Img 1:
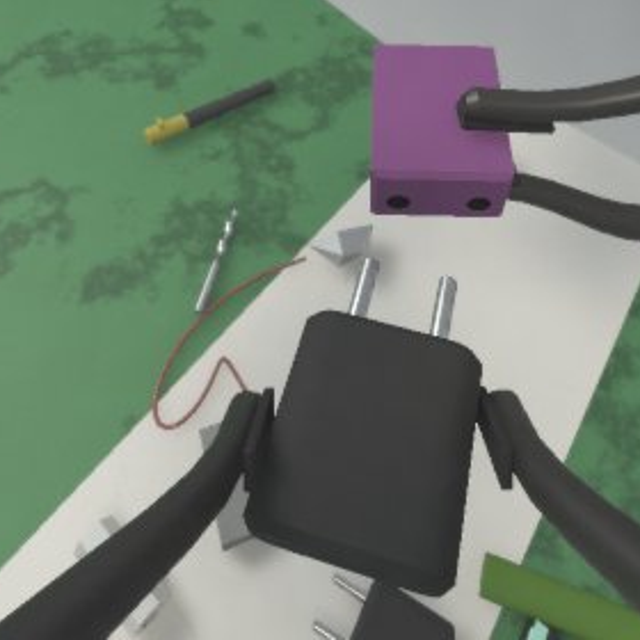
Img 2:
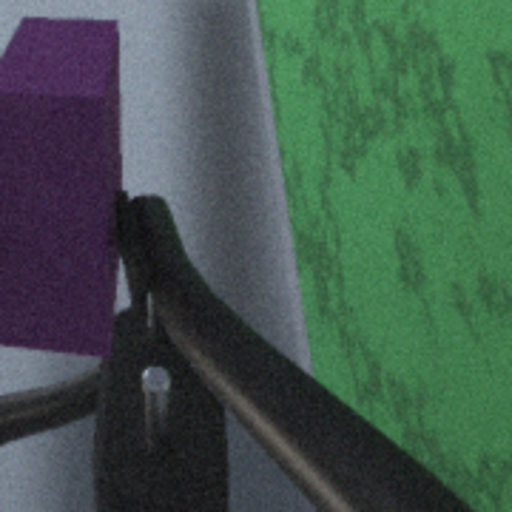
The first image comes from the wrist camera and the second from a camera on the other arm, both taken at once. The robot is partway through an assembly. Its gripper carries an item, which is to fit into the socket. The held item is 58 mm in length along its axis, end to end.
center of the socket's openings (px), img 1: (438, 203)
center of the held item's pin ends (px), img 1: (410, 269)
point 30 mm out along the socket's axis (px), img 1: (446, 330)
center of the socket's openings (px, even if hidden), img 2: (76, 287)
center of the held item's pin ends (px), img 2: (157, 324)
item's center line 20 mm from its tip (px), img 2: (160, 402)
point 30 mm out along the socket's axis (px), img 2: (80, 444)
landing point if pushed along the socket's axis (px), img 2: (156, 271)
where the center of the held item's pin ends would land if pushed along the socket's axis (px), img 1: (409, 232)
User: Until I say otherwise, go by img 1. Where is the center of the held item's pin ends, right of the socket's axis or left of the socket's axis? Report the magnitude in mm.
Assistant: 7.5 mm left
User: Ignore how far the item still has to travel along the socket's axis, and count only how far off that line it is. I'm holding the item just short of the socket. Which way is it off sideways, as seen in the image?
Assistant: Left.
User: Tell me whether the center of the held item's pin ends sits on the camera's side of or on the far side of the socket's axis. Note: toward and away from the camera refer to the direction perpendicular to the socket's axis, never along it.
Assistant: far side
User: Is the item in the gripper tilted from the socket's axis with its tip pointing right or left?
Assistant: right
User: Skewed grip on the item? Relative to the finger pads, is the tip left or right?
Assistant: right
